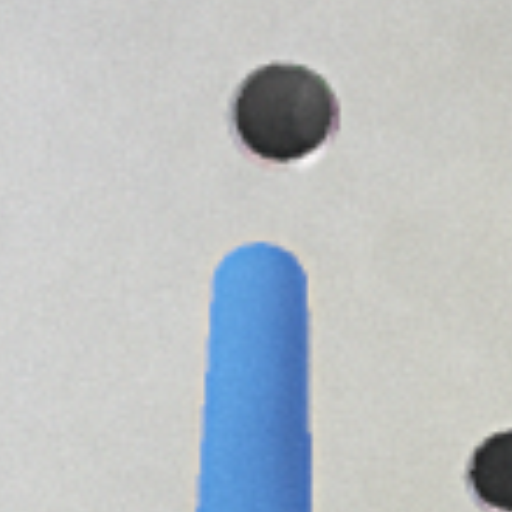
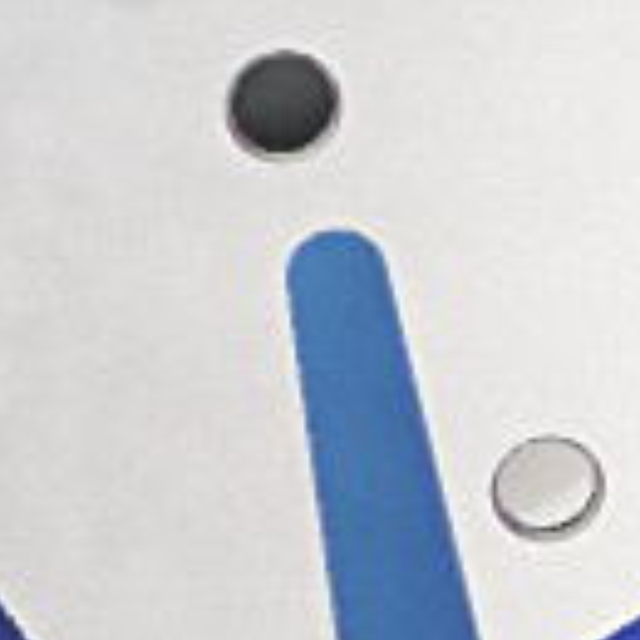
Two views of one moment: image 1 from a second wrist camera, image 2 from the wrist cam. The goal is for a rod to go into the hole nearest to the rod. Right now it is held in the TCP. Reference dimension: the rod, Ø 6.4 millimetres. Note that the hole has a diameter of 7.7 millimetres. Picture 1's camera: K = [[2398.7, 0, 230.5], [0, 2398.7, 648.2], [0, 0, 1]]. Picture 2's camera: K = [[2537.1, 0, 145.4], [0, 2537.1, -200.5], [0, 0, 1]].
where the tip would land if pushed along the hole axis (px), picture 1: (269, 118)
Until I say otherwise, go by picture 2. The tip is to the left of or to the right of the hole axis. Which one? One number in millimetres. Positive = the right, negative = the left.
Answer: 1.1
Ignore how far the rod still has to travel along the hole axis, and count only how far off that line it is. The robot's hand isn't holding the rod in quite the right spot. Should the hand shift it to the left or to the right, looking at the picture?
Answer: It should shift it to the left.
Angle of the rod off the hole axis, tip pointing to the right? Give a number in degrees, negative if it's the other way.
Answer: 1
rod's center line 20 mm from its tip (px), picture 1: (256, 416)
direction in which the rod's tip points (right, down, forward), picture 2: [0.00, -0.19, 0.98]
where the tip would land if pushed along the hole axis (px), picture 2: (297, 106)
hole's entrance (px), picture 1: (283, 118)
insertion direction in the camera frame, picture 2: [-0.01, -0.19, 0.98]
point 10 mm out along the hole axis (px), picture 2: (292, 151)
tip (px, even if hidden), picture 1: (259, 284)
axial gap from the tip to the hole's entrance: 33.2 mm
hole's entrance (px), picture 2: (283, 107)
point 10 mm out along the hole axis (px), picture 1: (281, 162)
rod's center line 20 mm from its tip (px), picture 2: (363, 414)
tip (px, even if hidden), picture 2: (336, 274)
